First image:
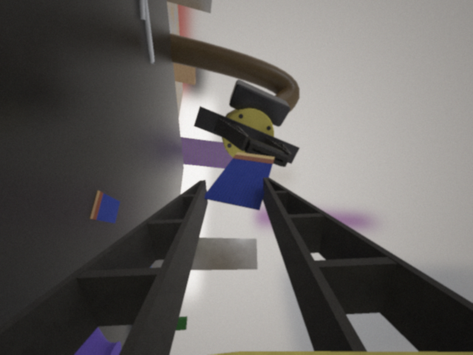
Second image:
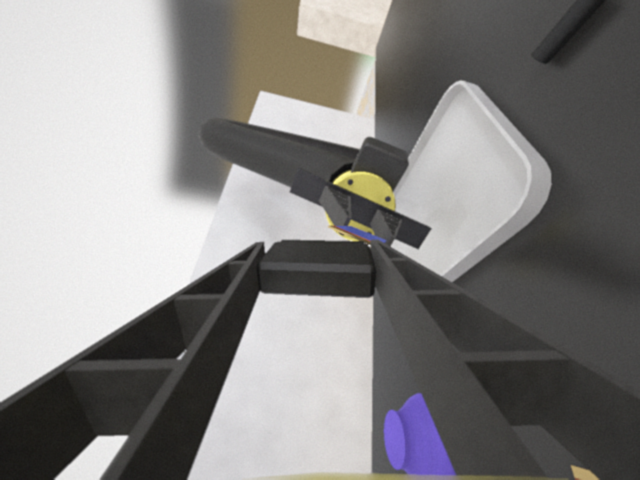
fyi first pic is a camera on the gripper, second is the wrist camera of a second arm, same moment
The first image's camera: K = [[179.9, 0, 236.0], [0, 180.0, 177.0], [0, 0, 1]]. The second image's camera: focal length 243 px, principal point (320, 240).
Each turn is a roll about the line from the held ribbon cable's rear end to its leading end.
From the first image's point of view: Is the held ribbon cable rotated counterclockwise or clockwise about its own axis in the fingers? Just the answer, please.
clockwise
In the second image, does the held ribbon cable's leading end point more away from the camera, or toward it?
toward
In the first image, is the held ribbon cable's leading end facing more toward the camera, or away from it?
away
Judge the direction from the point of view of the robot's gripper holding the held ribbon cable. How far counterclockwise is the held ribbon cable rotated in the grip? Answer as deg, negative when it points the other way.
-3.0
